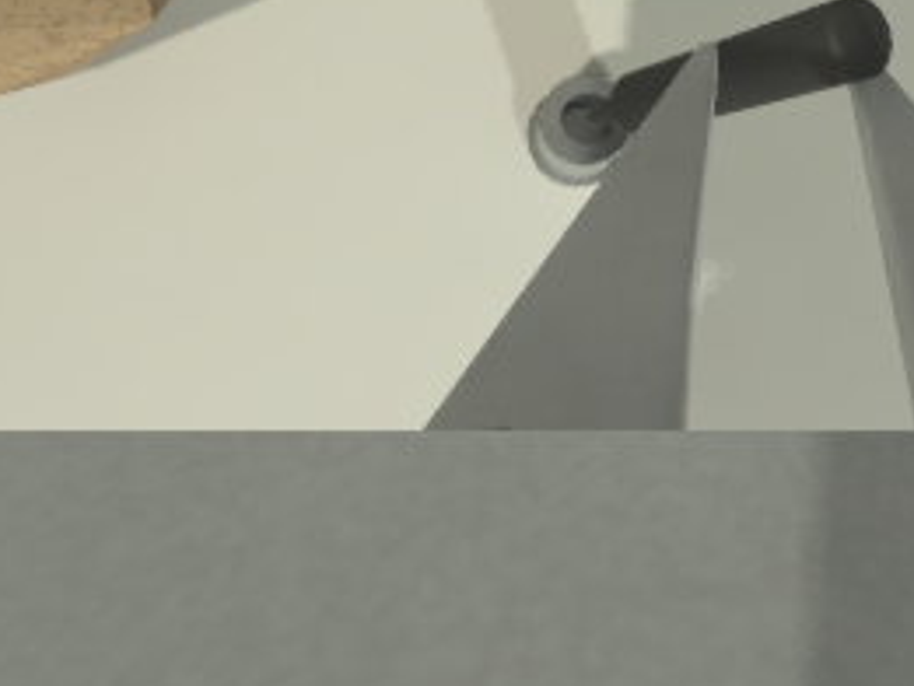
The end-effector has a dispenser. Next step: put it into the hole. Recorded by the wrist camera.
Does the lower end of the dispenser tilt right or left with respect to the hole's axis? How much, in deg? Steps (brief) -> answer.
Lower end at [589, 117]
50 mm back along its center line: [728, 75]
If it were straight, that would be at [617, 64]
The difference has a component of 115.2 px right
At about 6.3 px/mm, that's 115.2 / 6.3 = 18.3 mm
Its tail end leans asin(18.3 / 50) = 21° that way, so its lower end points left
Answer: left, 21°
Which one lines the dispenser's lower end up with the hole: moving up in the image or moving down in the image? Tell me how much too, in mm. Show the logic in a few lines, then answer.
Lower end at [589, 117], hole at [587, 118]
Gap along the axis ≈ 8.0 mm
Pushed straight in, it lands at [586, 124]
Its miss has a component of 5.5 px down in the image
Scale that way ≈ 4.84 px/mm
Offset = 5.5 / 4.84 = 1.1 mm
Answer: up, 1.1 mm
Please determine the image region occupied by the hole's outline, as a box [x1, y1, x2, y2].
[560, 92, 613, 145]
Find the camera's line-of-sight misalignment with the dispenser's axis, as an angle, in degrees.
27°
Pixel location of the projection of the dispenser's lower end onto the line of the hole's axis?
[590, 112]
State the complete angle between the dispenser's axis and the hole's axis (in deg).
21°
